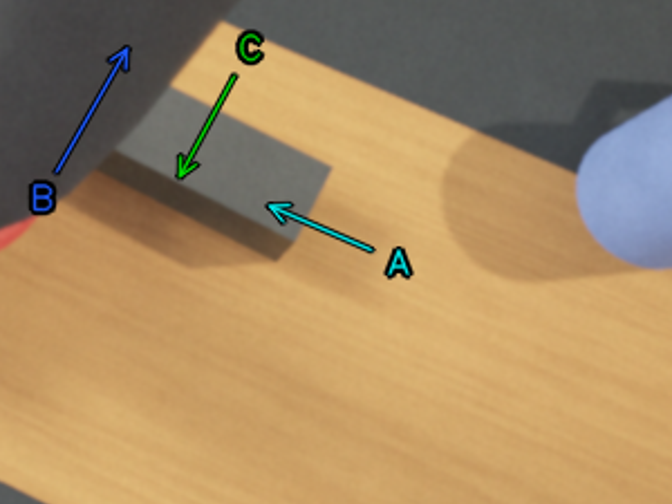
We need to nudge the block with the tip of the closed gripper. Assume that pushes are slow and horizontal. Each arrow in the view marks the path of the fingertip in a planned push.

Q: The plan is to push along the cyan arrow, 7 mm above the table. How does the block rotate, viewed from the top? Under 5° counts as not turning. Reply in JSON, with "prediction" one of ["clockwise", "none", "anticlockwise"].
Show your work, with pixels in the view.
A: The push goes from (371, 250) to (270, 206).
In the view, it goes mostly left.
The center of mass is at (195, 163). Projected to the push's height, it's at (193, 174).
The push's line passes through the center of mass.
Pushing left, through the center of mass, slides it with almost no turn.
Answer: {"prediction": "none"}
